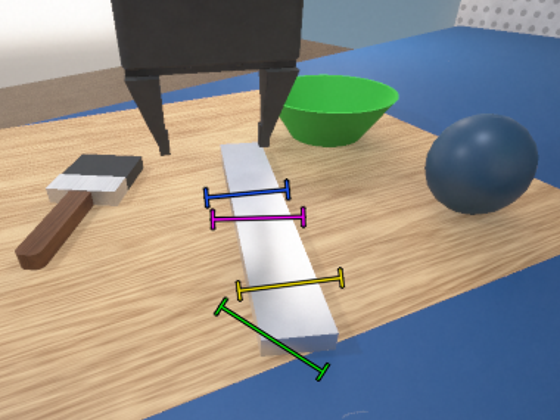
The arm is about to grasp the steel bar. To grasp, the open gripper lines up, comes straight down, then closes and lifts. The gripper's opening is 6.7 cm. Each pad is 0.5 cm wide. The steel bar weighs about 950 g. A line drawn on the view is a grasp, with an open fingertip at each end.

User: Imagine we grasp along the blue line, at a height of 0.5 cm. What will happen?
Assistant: It swings in the fingers, since they grip too far from its center of mass.
